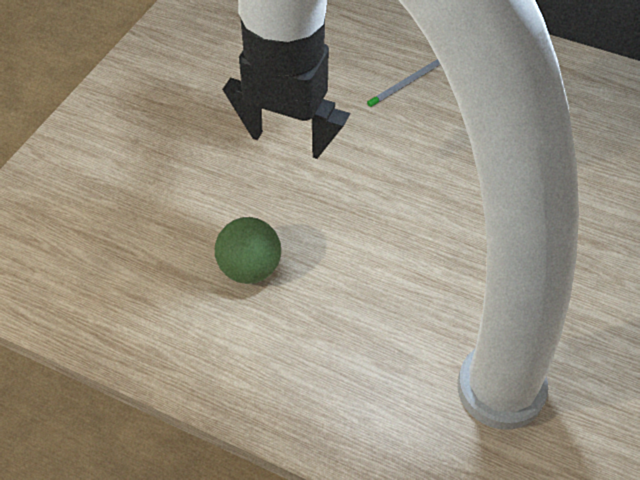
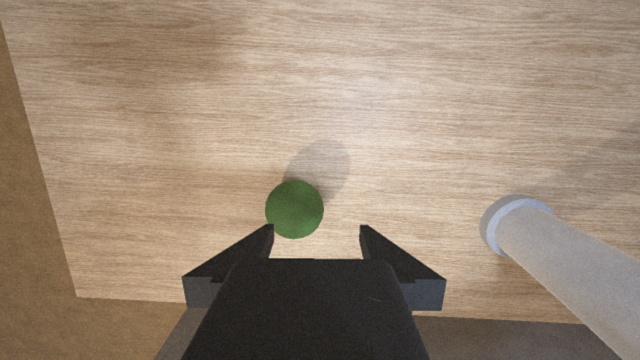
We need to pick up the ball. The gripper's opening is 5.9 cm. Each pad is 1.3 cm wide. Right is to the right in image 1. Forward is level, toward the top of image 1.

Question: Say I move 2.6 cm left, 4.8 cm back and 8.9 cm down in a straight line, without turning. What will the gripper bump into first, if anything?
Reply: Nothing
